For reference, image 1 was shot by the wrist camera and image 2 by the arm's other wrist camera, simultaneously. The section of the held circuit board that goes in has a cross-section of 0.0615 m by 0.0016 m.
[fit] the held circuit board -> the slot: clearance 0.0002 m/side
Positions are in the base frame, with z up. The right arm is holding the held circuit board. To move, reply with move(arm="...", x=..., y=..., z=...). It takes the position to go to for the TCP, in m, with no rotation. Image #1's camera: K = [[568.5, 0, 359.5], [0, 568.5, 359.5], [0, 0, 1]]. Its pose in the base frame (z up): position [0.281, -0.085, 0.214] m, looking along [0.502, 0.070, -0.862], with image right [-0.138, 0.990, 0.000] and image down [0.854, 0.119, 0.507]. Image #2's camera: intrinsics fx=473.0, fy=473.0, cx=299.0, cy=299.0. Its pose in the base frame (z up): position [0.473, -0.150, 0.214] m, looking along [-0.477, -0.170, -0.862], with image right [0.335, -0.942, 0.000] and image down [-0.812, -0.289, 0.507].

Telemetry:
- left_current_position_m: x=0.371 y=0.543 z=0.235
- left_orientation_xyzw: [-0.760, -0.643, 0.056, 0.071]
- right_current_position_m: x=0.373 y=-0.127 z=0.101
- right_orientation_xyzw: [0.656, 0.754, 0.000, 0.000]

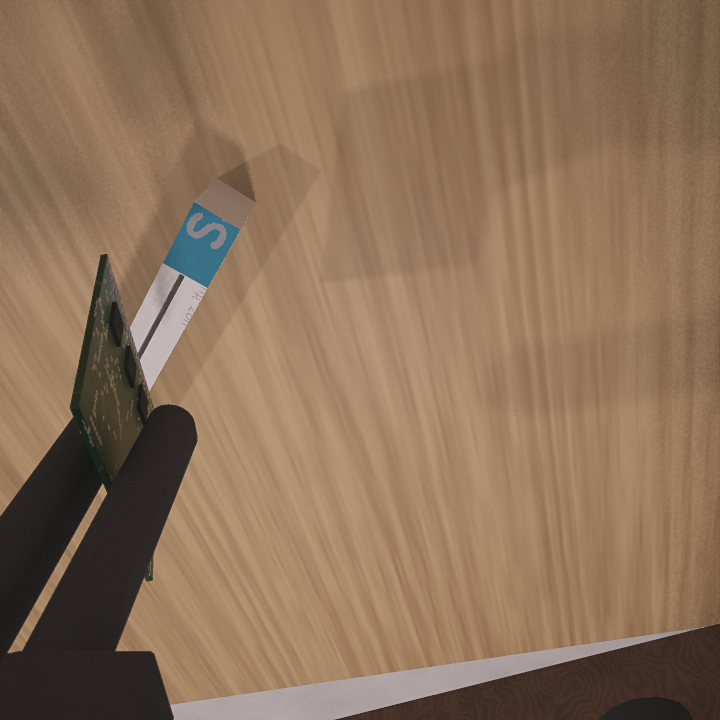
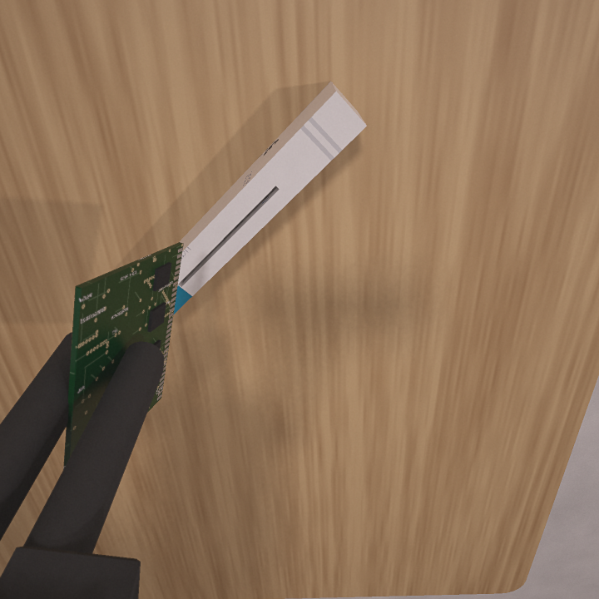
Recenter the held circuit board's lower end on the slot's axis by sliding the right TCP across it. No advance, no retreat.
move(arm="right", x=0.394, y=-0.137, z=0.101)
